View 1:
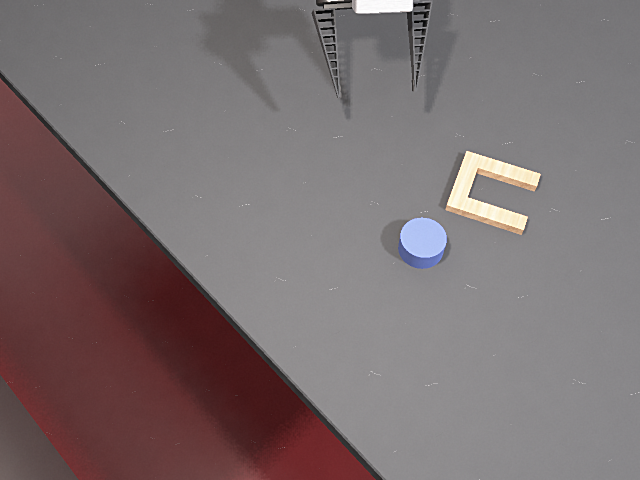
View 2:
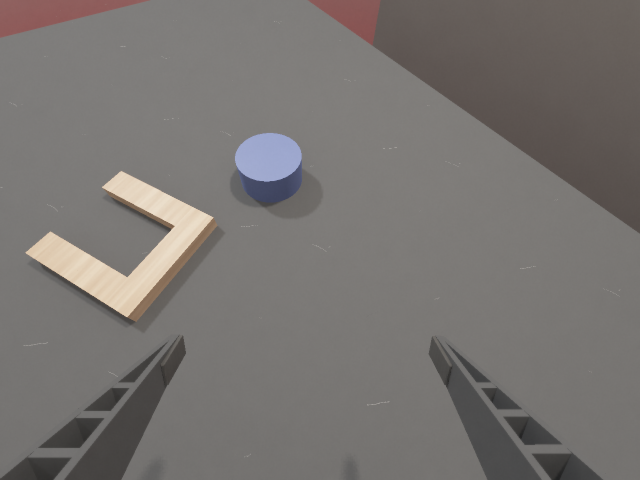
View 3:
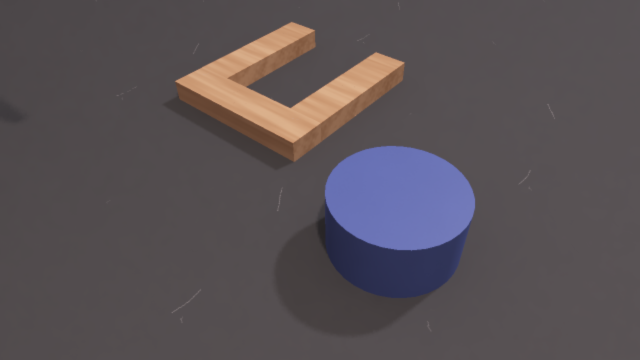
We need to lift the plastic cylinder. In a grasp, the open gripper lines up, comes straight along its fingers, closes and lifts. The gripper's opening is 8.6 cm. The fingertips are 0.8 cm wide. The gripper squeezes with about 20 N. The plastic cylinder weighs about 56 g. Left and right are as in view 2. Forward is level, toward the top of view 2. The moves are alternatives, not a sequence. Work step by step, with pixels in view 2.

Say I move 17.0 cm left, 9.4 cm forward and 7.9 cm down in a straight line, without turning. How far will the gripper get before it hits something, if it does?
Path of the gripper's tip: (309, 344) to (75, 227)
Height above the table: 9.7 cm to 1.8 cm
Nothing is in the way.
Answer: All the way

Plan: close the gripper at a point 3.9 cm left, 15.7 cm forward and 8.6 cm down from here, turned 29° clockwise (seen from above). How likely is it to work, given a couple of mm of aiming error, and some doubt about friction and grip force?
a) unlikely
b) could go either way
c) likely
Open fingertips: (226, 153) and (309, 192)
Their height above the table: 1.1 cm
Way in: clear.
The fingers overlap it by 2.7 cm from their tips.
Width at the pads: 5.2 cm
Once gripped, the pads press on it about 5° from head-on.
Weight: about 56 g
Center of mass: (270, 167)
The pads can hold that.
Answer: c

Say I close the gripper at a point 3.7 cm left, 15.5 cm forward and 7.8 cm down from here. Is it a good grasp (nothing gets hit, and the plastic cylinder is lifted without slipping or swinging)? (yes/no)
Open fingertips: (215, 166) and (319, 168)
Their height above the table: 1.9 cm
Way in: clear.
The fingers overlap it by 1.7 cm from their tips.
Width at the pads: 5.2 cm
Once gripped, the pads press on it about 5° from head-on.
Weight: about 56 g
Center of mass: (270, 167)
The pads can hold that.
Answer: yes

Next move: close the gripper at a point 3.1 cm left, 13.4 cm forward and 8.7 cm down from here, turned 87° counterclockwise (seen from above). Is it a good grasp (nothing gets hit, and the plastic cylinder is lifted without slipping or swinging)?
Open fingertips: (267, 240) and (279, 156)
Their height above the table: 1.0 cm
Way in: a finger hits the plastic cylinder at (294, 143).
Answer: No.

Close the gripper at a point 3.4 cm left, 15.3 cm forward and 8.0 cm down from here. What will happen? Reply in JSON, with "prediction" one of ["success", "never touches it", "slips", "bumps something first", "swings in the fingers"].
Open fingertips: (218, 170) and (322, 172)
Their height above the table: 1.7 cm
Way in: clear.
The fingers overlap it by 2.0 cm from their tips.
Width at the pads: 5.2 cm
Once gripped, the pads press on it about 10° from head-on.
Weight: about 56 g
Center of mass: (270, 167)
The pads can hold that.
Answer: {"prediction": "success"}

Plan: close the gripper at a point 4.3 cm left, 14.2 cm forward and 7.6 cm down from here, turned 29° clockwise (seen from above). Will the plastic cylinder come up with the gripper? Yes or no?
Open fingertips: (215, 156) and (304, 199)
Their height above the table: 2.1 cm
Way in: clear.
The fingers overlap it by 1.0 cm from their tips.
They meet a corner or a slope.
That's too steep for friction to hold.
Answer: No

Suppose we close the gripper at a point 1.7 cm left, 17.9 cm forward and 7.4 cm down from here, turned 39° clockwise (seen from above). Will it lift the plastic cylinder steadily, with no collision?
Open fingertips: (257, 121) and (332, 168)
Their height above the table: 2.3 cm
Way in: clear.
The fingers overlap it by 1.1 cm from their tips.
They meet a corner or a slope.
That's too steep for friction to hold.
Answer: No.

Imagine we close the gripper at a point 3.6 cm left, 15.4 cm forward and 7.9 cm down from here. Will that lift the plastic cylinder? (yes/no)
Open fingertips: (216, 167) and (319, 170)
Their height above the table: 1.9 cm
Way in: clear.
The fingers overlap it by 1.8 cm from their tips.
Width at the pads: 5.2 cm
Once gripped, the pads press on it about 10° from head-on.
Weight: about 56 g
Center of mass: (270, 167)
The pads can hold that.
Answer: yes
